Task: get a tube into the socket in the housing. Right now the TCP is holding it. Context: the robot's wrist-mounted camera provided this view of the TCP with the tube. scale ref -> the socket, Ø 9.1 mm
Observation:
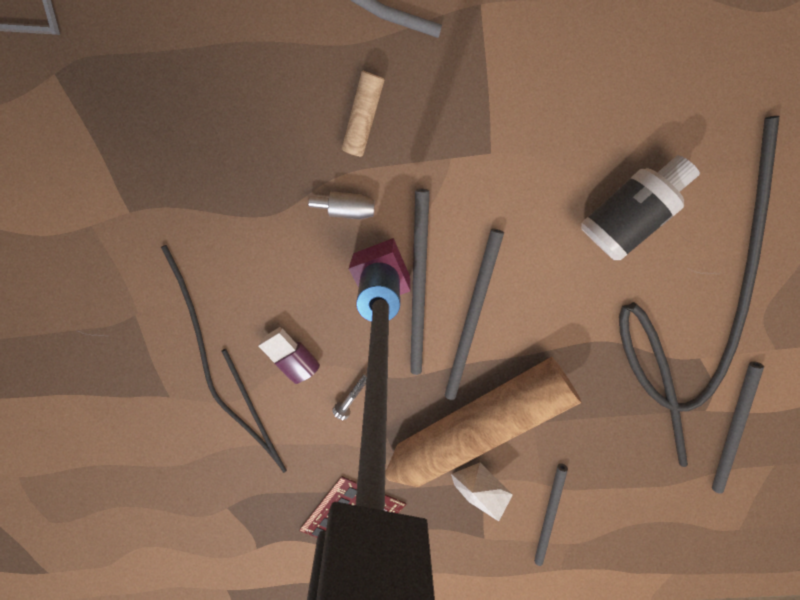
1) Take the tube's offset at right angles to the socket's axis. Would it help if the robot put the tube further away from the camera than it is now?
Yes
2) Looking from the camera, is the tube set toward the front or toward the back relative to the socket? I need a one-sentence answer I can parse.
It is set toward the front.
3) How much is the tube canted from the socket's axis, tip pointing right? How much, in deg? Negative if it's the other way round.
0
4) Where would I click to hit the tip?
(381, 306)
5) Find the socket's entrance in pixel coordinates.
(378, 304)
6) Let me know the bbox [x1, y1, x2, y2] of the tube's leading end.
[372, 299, 389, 313]
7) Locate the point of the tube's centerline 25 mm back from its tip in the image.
(379, 342)
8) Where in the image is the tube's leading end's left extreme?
(372, 306)
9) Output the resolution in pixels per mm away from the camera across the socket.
1.8
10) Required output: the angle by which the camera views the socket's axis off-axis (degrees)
32
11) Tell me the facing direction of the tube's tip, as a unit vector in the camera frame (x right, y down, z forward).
[-0.01, -0.53, 0.85]
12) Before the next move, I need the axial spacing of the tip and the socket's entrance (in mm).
12.9
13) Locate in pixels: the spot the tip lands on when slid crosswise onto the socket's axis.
(377, 320)
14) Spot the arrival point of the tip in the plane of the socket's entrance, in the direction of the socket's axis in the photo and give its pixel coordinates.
(381, 291)
